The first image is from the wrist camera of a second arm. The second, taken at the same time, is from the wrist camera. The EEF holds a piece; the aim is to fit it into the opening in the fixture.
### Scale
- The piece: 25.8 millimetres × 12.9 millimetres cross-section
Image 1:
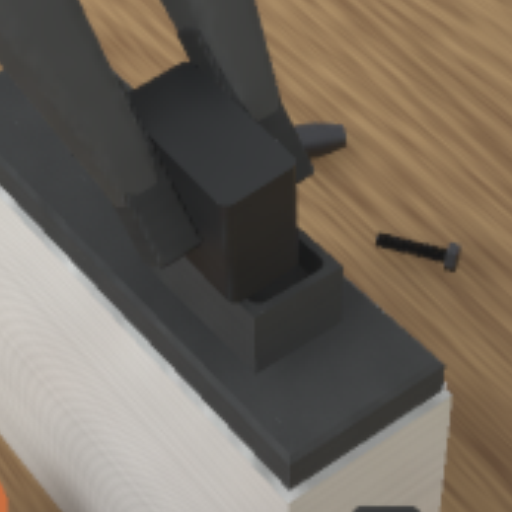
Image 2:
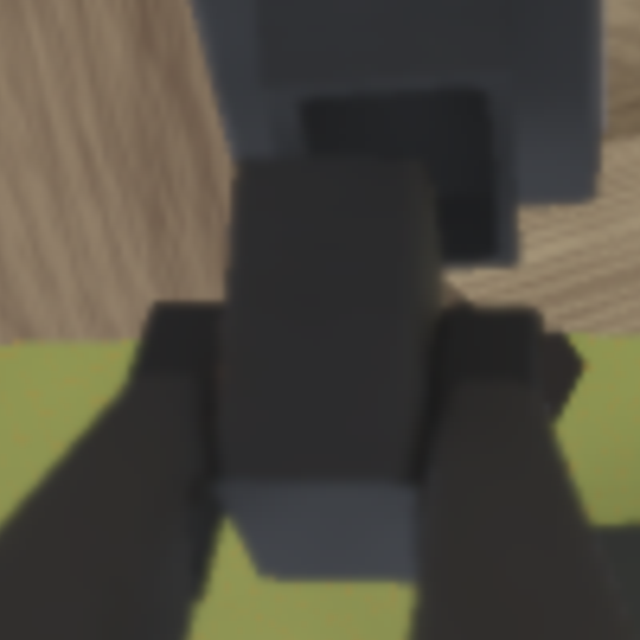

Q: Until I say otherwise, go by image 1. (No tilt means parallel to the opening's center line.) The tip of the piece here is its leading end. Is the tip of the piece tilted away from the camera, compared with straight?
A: Yes

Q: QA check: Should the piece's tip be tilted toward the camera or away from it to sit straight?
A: The tip should be tilted 7° toward the camera.

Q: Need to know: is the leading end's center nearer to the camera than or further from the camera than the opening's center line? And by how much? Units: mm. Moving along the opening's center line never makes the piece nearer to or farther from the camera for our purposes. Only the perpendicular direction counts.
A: 2 mm nearer

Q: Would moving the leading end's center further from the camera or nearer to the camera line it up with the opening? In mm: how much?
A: 2 mm further

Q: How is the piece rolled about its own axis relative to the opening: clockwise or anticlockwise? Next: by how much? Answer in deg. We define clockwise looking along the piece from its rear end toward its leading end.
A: 0°

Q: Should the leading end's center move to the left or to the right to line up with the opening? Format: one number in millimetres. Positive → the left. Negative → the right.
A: -3

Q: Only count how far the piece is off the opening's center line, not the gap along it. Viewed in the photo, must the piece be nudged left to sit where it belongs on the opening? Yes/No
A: No
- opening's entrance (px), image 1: (238, 235)
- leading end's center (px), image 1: (215, 229)
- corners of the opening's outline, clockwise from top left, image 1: (151, 206), (221, 169), (328, 264), (256, 307)
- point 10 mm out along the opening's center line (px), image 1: (236, 187)
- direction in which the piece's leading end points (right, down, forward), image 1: [0.06, 0.66, 0.75]
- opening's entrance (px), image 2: (399, 185)
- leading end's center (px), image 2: (345, 231)
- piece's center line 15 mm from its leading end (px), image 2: (336, 435)
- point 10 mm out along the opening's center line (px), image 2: (407, 312)
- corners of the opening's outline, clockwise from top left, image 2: (283, 99), (488, 83), (501, 259), (322, 273)
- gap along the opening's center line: 4 mm
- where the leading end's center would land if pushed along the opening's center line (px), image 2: (343, 187)
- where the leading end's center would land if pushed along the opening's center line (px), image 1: (215, 246)

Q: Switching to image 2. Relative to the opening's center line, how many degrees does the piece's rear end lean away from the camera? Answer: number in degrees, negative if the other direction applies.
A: 5

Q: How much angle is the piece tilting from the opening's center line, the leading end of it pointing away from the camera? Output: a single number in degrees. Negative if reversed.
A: -5

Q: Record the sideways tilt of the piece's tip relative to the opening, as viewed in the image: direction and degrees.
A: Right, 5°

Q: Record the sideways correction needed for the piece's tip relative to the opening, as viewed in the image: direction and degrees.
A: Left, 5°
